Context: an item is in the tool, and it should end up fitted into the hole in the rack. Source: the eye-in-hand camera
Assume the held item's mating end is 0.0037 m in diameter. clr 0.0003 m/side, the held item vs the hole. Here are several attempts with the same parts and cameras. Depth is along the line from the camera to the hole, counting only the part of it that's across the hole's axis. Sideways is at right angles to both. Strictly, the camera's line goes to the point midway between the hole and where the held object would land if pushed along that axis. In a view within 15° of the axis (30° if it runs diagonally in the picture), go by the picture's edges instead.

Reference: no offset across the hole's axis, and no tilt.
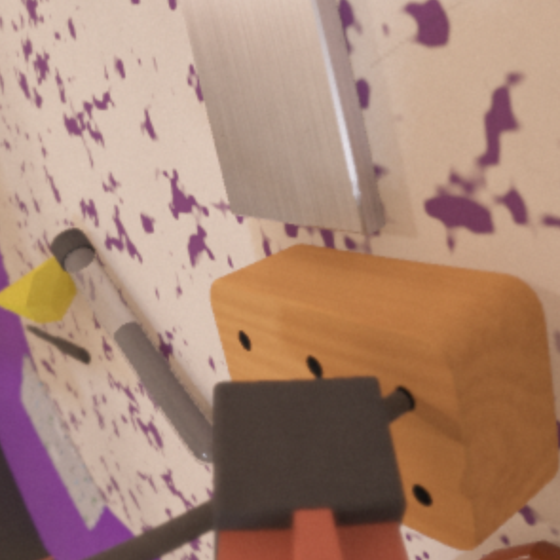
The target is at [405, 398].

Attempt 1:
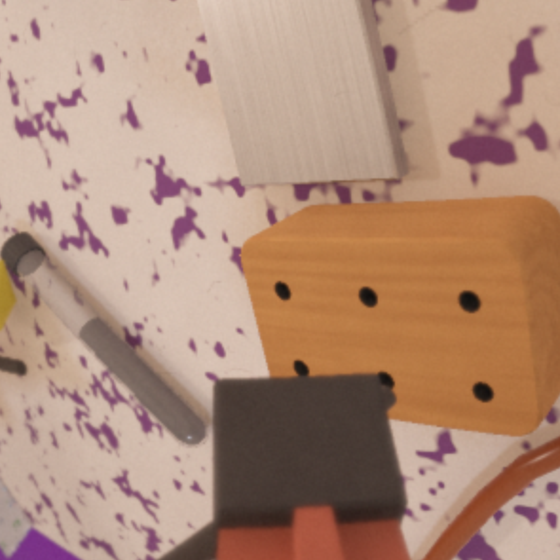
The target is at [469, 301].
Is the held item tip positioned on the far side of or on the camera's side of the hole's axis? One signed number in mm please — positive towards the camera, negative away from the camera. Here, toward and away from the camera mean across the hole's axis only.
-3
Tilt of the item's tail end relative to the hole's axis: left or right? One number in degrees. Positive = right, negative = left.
-1
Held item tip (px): [386, 396]
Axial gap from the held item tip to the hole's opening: 25 mm

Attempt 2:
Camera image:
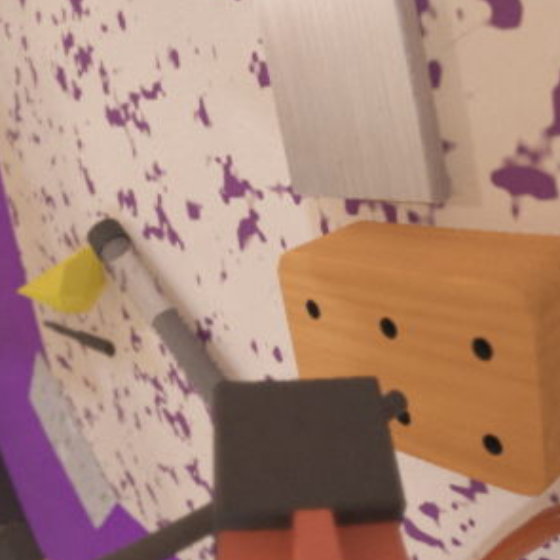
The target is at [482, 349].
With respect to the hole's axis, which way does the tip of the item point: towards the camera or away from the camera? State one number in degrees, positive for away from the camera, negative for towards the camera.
0
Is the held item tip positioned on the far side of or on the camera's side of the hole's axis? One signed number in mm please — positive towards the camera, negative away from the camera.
-1
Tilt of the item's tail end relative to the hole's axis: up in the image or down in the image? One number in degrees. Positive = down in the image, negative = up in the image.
2
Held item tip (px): [398, 400]
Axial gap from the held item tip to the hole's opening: 17 mm

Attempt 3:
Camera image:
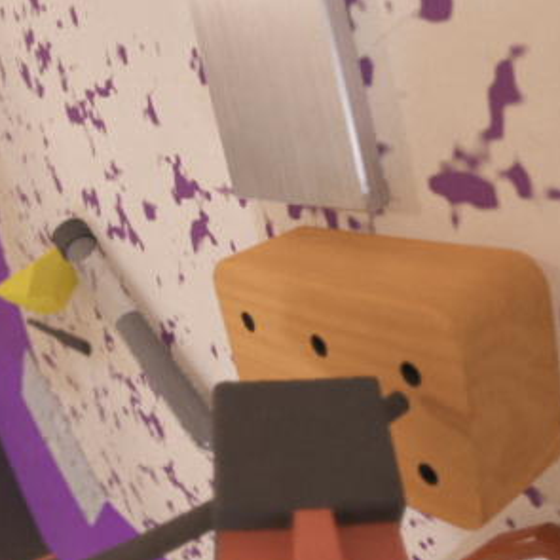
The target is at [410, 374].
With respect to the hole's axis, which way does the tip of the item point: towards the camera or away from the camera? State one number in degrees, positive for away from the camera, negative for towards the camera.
0
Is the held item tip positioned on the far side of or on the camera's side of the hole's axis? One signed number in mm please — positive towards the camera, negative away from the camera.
-2
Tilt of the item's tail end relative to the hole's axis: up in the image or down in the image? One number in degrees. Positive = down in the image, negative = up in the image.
0
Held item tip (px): [401, 401]
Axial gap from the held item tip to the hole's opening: 2 mm

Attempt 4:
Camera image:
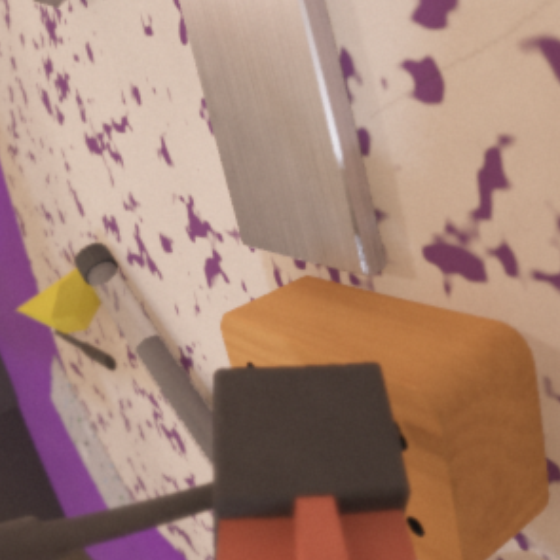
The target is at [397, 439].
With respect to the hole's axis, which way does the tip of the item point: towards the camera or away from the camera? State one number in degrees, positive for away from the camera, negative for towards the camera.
18
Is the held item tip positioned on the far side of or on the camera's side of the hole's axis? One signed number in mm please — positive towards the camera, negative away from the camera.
3
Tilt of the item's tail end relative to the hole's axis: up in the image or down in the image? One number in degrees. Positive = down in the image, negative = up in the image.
-8
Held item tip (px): [391, 430]
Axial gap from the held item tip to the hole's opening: 2 mm

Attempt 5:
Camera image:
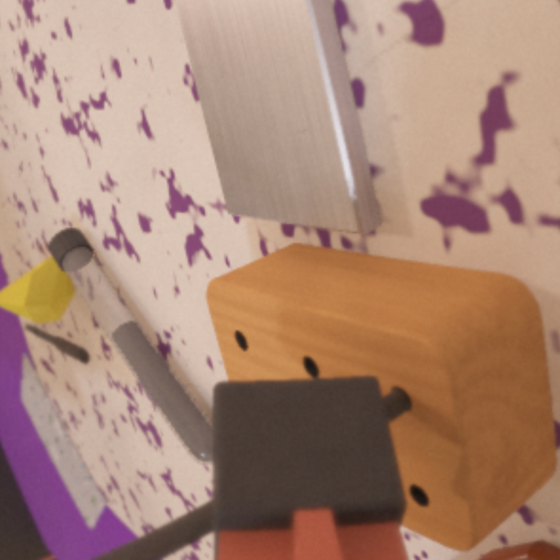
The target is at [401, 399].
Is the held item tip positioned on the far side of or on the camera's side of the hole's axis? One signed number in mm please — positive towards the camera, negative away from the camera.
0
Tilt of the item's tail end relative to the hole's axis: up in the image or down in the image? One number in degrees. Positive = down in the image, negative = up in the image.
0
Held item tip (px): [400, 400]
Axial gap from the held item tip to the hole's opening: 0 mm

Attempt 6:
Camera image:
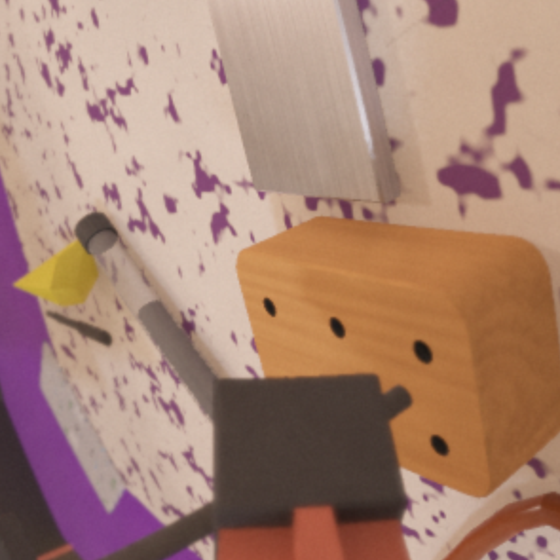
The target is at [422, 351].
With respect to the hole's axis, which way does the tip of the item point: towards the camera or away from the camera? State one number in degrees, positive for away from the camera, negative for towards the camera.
-5
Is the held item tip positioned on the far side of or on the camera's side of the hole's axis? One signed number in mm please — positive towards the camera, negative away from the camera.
5
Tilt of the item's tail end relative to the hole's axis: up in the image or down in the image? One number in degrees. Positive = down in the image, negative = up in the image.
1
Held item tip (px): [403, 395]
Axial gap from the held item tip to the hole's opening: 10 mm

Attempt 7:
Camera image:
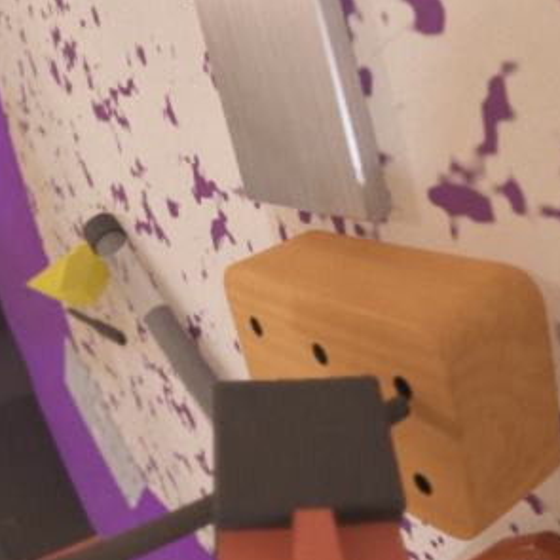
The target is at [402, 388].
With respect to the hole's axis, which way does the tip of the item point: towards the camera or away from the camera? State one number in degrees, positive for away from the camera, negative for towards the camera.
5
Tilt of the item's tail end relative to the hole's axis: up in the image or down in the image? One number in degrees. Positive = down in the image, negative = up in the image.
-1
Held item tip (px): [401, 406]
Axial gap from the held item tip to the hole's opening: 1 mm
